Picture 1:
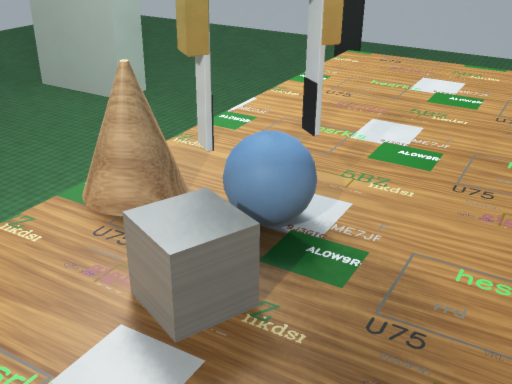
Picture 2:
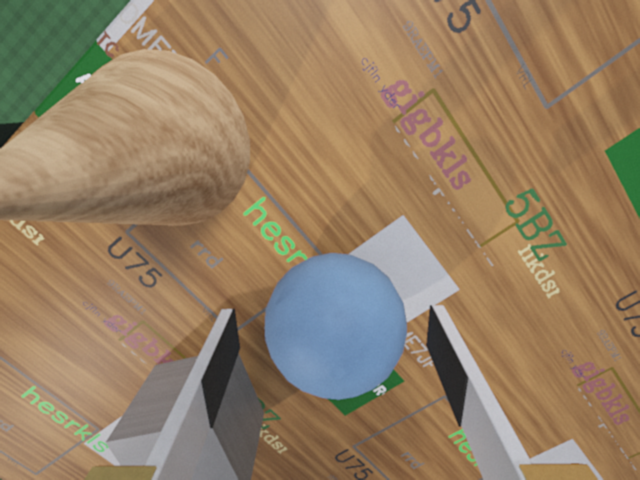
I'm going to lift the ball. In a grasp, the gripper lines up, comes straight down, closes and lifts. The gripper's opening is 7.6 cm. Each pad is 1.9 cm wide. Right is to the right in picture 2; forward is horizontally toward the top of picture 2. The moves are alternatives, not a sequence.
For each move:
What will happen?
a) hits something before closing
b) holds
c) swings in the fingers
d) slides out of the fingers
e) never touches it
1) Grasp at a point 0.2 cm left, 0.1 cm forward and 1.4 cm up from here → e
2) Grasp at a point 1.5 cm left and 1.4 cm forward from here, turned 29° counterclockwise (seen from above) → e
